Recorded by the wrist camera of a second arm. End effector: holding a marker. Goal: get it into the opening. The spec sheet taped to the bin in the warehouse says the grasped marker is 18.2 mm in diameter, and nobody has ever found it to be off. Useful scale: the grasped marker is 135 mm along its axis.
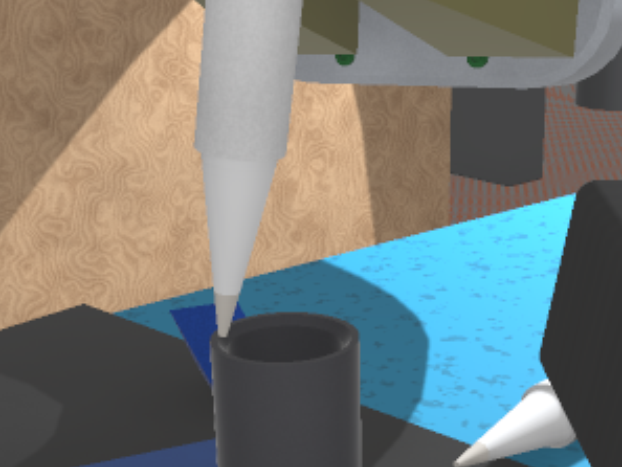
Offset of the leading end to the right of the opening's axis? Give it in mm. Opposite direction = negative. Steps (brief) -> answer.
Leading end at (222, 335), opening at (284, 337)
Gap along the axis ≈ 2.6 mm
Pushed straight in, it lands at (223, 346)
Its miss has a component of 61.4 px to the left
Scale that way ≈ 4.75 px/mm
Offset = 61.4 / 4.75 = 12.9 mm
Answer: -12.9
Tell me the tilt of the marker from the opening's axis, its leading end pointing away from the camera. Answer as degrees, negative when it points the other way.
1
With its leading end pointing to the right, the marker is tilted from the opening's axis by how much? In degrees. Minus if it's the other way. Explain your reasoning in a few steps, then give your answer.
Leading end at (222, 335)
50 mm back along its center line: (245, 95)
If it were straight, that would be at (208, 94)
The difference has a component of 36.2 px to the right
At about 5.18 px/mm, that's 36.2 / 5.18 = 7.0 mm
Its upper end leans asin(7.0 / 50) = 8° that way, so its leading end points to the left
Answer: -8
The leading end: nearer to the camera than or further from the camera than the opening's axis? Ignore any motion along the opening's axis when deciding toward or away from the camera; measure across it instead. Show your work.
Leading end at (222, 335), opening at (284, 337)
Gap along the axis ≈ 2.6 mm
Pushed straight in, it lands at (223, 346)
Its miss has a component of 6.7 px nearer to the camera
Scale that way ≈ 1.7 px/mm
Offset = 6.7 / 1.7 = 3.9 mm
Answer: nearer
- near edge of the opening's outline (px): (286, 358)
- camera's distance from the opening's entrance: 25.5 cm
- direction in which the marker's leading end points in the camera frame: [-0.08, 0.92, 0.38]
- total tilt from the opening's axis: 8 degrees
